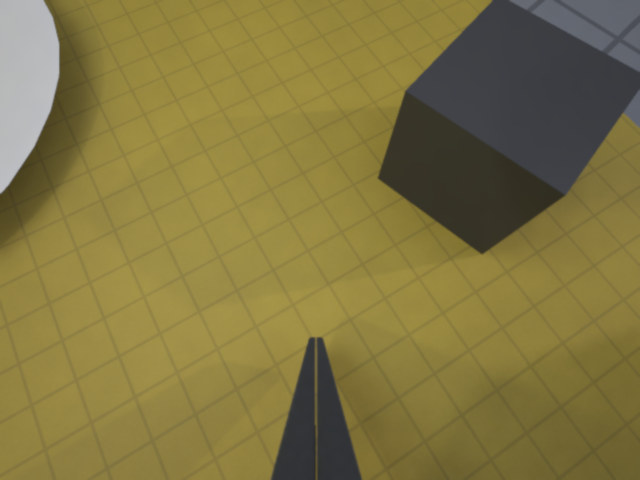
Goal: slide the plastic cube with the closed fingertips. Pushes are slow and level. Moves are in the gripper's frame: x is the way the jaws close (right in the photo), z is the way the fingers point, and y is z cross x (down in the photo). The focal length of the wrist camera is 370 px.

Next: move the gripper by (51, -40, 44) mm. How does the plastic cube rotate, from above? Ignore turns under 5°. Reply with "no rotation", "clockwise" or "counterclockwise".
no rotation

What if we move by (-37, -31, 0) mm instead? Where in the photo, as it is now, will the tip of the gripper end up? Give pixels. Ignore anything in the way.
(177, 263)
